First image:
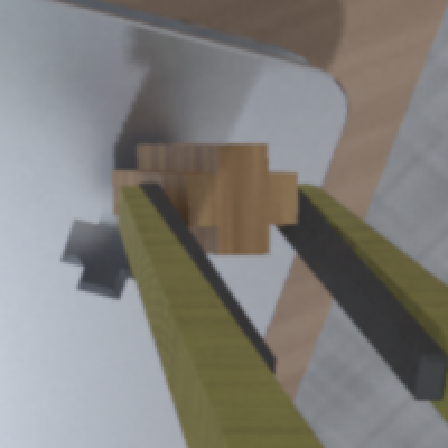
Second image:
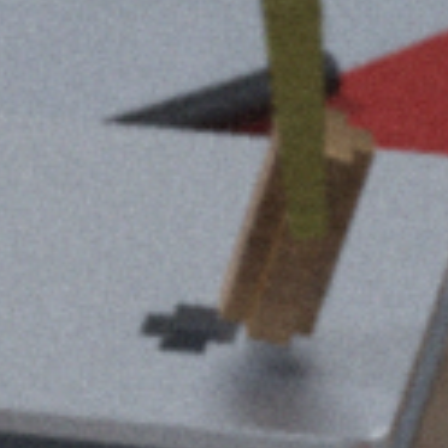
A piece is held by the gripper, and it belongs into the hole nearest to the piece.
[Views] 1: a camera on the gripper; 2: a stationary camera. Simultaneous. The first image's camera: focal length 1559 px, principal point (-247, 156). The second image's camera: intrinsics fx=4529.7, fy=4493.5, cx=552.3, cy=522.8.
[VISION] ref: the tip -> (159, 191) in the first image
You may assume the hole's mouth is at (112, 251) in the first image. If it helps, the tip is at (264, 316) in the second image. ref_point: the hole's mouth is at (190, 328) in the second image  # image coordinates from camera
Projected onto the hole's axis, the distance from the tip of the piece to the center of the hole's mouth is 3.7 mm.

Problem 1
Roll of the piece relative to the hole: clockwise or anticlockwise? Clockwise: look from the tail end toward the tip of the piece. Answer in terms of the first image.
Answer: anticlockwise

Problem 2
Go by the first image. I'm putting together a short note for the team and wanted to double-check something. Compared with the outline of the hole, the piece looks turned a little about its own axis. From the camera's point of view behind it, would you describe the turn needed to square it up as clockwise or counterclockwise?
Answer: Clockwise

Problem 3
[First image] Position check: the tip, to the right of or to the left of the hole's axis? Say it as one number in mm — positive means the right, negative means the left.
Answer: 4

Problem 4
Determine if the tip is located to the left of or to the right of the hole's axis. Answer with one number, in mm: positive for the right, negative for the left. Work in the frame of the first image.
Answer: 4

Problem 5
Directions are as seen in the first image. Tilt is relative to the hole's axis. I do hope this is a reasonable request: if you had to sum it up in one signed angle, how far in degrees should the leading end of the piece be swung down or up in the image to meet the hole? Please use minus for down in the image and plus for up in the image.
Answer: +16°

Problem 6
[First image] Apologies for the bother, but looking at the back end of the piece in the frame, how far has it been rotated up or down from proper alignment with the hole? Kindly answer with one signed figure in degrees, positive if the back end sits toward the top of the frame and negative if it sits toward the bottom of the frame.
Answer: +16°

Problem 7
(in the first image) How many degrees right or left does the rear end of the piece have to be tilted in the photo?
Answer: 3° left.

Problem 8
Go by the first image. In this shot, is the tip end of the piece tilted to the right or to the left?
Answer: It's tilted to the left.

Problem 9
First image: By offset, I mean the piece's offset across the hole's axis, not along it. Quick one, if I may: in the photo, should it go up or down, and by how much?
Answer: Down, 9 mm

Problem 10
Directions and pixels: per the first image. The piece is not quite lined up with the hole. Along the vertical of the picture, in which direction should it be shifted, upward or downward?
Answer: Downward
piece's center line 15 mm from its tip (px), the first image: (203, 195)
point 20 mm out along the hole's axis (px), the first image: (154, 312)
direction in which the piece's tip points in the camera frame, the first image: [-0.06, -0.01, 1.00]
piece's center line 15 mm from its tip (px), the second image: (299, 214)
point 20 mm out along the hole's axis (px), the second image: (188, 184)
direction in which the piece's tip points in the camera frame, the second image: [-0.31, 0.79, 0.53]
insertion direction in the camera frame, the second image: [-0.03, 0.84, 0.54]
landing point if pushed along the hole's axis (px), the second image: (264, 343)
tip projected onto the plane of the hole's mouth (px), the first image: (151, 182)

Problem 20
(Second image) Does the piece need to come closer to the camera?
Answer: No.

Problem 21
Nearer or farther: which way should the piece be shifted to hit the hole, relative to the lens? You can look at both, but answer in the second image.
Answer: Farther
